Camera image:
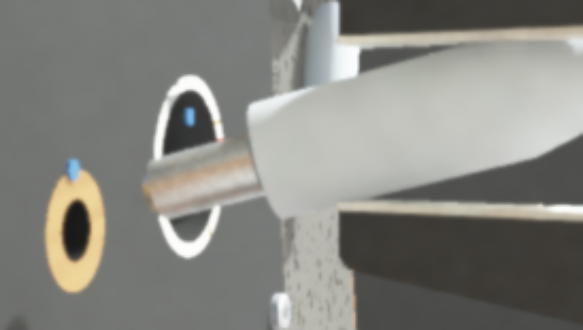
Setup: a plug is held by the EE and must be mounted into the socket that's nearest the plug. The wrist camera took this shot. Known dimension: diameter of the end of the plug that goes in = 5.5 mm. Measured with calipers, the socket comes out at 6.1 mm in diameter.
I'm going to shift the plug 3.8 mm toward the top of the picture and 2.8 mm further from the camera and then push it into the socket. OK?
Not yet. That move goes the wrong way. Swing the plug's tail end 16° toward the bottom of the picture and 6° nearer to the camera, pivoting on its tip. Move the plug 3.8 mm toward the bottom of the picture and 2.8 mm further from the camera. Then guide it straight in.
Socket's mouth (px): (76, 230)
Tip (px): (150, 191)
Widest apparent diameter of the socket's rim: 64 px
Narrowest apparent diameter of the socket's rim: 30 px
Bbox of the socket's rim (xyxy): [60, 198, 90, 262]
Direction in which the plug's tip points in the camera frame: [-0.91, 0.26, 0.33]
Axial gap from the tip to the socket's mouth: 8.9 mm
